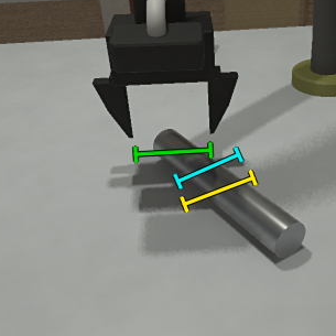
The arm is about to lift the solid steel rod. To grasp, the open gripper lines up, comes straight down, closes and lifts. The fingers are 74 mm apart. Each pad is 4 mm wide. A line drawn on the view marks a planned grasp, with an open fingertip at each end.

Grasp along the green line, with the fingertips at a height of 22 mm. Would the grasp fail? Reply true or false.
true
